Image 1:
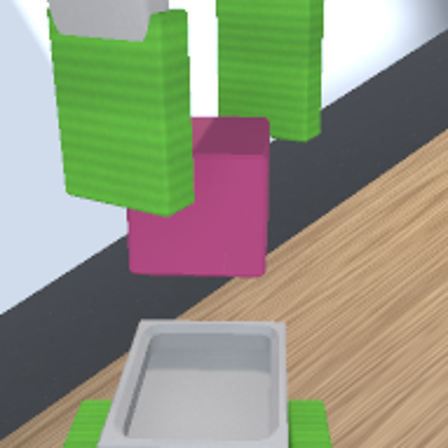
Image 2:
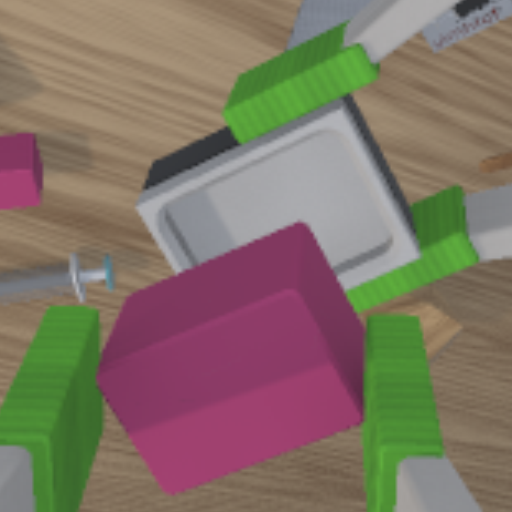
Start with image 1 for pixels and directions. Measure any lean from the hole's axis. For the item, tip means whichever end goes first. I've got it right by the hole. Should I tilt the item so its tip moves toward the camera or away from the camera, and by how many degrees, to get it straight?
Tip away from the camera, 3°
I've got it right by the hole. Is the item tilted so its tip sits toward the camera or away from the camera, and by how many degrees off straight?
Tip toward the camera, 3°
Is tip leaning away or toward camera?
toward
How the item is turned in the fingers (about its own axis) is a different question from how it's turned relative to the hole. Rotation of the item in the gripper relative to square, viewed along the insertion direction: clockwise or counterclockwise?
Counterclockwise
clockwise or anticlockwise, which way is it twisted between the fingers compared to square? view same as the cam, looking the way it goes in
anticlockwise
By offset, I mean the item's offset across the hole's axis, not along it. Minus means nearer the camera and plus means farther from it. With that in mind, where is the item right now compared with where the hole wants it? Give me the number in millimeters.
+4.6 mm
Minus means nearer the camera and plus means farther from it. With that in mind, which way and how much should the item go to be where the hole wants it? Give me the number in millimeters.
-4.6 mm
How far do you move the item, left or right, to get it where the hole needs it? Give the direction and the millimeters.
1.2 mm left
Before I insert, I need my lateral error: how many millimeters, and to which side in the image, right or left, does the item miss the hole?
1.2 mm, right
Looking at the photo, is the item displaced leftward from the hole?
No
